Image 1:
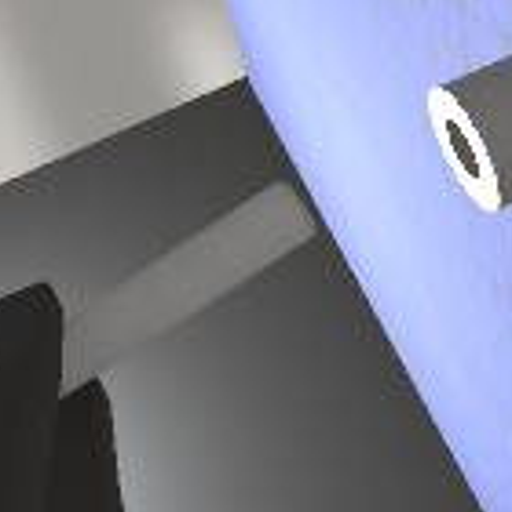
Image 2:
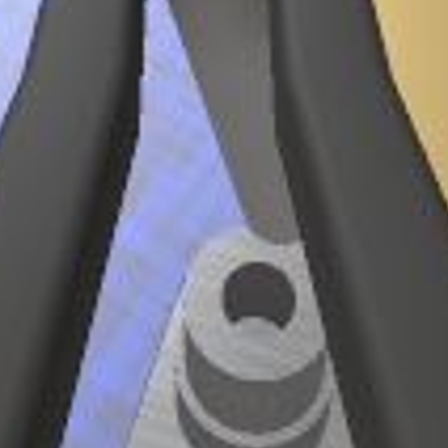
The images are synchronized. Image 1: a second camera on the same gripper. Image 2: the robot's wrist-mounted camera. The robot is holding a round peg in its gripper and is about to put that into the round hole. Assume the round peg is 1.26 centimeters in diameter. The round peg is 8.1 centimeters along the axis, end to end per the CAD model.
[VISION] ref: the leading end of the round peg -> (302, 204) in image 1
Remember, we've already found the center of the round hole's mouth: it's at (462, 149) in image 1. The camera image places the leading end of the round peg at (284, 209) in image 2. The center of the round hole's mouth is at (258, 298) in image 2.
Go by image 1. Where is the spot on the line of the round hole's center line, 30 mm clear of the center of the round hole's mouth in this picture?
(317, 211)
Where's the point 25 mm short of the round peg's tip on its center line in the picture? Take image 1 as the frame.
(195, 273)
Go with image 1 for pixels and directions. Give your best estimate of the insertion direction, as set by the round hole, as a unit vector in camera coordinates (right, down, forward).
[0.91, -0.40, -0.09]
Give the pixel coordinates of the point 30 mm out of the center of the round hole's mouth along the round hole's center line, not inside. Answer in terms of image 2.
(264, 211)
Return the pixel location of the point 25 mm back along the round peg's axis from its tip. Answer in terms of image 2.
(257, 119)
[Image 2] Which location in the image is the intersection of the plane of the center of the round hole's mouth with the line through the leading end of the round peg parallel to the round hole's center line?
(276, 304)
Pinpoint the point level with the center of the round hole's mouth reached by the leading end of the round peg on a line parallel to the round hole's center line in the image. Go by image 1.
(459, 137)
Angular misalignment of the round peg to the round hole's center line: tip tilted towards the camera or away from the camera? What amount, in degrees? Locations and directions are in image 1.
5° towards
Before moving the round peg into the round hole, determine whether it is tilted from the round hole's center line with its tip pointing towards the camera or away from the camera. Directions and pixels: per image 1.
Towards
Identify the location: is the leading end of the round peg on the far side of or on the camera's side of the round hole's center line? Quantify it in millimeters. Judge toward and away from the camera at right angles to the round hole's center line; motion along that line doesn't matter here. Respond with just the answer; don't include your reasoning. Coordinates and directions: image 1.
2.1 mm to the camera's side
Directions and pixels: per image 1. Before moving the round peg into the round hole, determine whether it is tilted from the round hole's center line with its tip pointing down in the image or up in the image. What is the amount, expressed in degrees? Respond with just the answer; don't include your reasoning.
10° up
